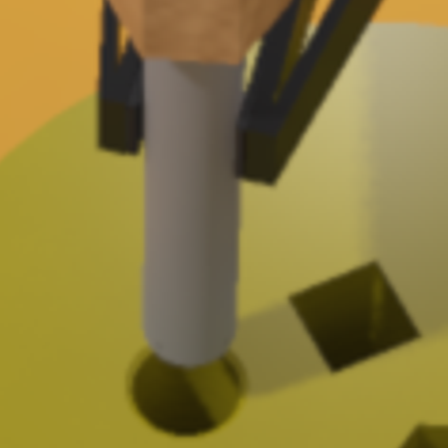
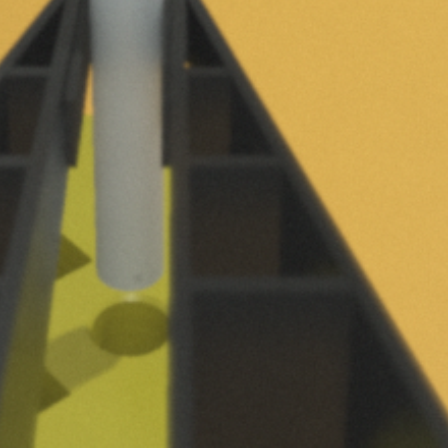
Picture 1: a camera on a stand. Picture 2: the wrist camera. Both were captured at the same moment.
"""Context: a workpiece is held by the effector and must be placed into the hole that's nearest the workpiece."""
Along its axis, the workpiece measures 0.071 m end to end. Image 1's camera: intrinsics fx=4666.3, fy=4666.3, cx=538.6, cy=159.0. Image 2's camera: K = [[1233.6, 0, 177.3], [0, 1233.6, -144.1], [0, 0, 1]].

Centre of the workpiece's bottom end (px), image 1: (189, 325)
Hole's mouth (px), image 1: (186, 385)
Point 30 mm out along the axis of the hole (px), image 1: (190, 218)
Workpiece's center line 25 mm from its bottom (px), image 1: (192, 181)
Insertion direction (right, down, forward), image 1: [-0.08, 0.55, 0.83]
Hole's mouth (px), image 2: (131, 324)
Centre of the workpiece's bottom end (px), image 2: (130, 267)
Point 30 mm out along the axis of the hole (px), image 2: (128, 133)
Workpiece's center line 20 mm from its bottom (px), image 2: (128, 137)
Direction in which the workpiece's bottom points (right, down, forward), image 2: [0.00, 0.93, 0.36]
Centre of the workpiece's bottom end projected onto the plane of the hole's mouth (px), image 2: (131, 328)
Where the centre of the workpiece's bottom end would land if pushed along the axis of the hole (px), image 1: (188, 379)
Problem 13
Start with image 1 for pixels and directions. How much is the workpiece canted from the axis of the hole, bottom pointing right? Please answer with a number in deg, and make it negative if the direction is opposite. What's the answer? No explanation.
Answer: 0
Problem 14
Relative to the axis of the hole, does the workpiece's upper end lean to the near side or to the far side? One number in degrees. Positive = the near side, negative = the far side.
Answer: 0
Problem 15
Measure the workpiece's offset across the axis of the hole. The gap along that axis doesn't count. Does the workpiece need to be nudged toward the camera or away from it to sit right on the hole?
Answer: Toward it
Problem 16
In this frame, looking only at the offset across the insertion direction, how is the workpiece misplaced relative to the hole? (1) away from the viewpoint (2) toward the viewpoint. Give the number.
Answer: 1
